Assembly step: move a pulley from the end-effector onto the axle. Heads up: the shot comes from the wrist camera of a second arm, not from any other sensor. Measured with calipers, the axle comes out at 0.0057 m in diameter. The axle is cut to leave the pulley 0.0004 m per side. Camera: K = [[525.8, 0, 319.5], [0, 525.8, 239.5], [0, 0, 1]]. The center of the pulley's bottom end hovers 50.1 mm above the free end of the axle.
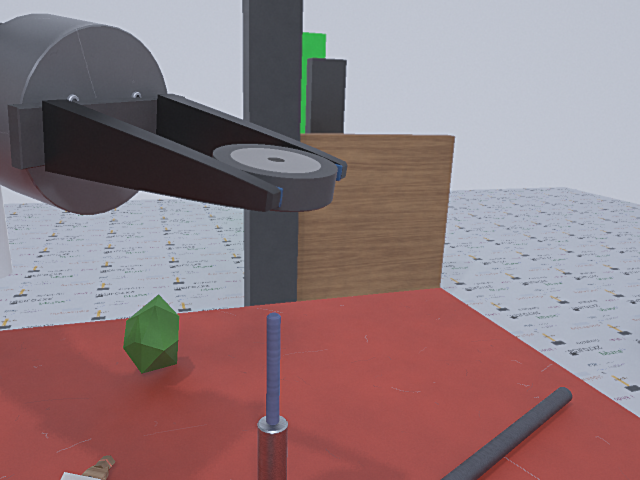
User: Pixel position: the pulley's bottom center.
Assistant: [272, 191]
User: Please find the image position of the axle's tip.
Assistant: [273, 314]
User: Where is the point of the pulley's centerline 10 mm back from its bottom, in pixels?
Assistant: [275, 165]
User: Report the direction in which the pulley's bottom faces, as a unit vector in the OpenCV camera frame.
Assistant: [-0.15, 0.92, 0.37]
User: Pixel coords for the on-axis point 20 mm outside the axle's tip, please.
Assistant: [274, 267]
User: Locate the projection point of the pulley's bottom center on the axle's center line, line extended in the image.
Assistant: [275, 191]
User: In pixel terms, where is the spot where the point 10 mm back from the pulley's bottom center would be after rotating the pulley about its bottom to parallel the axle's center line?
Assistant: [272, 164]
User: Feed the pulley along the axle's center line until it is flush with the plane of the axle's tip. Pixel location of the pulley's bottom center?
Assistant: [271, 313]
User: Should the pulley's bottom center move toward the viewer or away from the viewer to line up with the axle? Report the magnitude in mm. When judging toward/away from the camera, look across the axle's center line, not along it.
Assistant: 1 mm toward
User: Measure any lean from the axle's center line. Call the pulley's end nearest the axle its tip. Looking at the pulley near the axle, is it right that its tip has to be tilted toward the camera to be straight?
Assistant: Yes
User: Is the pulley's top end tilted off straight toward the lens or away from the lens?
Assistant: Toward the lens, 7 degrees.
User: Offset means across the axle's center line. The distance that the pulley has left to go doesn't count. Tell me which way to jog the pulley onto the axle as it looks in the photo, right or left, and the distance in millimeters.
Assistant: Right, 1 millimeter
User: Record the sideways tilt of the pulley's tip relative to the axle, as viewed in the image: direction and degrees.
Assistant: Left, 6°
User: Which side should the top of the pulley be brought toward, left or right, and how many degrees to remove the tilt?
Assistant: Left, 6°
